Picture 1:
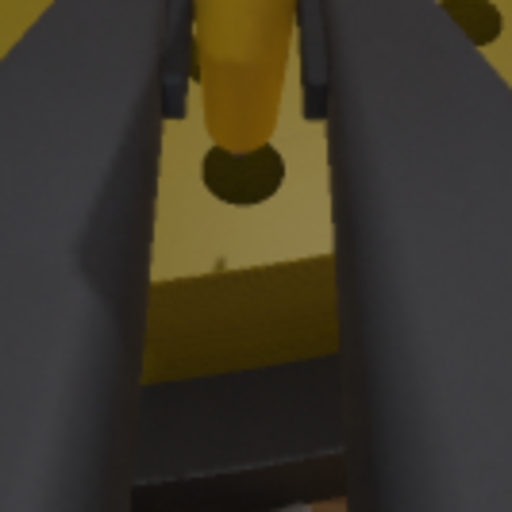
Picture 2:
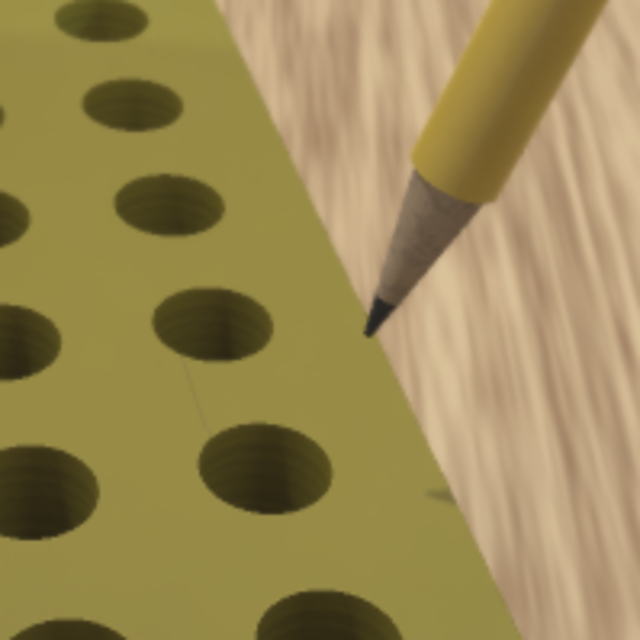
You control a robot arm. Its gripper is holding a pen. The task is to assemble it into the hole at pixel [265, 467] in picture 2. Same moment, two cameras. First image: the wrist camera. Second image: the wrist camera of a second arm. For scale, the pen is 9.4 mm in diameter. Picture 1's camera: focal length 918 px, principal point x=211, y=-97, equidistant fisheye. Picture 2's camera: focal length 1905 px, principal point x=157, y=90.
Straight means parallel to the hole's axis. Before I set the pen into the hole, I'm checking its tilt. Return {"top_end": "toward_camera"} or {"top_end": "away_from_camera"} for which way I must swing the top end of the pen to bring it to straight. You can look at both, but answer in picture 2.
{"top_end": "toward_camera"}
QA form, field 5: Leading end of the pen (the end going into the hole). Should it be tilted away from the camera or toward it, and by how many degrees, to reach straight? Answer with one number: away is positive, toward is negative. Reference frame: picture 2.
3°
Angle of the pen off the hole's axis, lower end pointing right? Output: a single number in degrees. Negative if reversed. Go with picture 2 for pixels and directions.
-18
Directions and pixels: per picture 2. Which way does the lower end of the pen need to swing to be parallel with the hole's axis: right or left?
right
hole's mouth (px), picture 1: x=242, y=169
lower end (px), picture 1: x=239, y=156
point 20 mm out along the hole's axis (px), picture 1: x=244, y=102
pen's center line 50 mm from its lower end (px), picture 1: x=243, y=32
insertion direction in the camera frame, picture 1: [0.02, 0.74, 0.67]
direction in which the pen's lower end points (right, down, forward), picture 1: [0.02, 0.50, 0.87]
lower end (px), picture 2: x=367, y=334
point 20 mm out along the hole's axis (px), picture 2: x=280, y=315
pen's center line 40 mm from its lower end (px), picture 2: x=547, y=3
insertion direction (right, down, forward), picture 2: [-0.05, 0.86, 0.51]
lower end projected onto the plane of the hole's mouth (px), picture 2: x=349, y=474
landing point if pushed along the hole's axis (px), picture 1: x=238, y=214
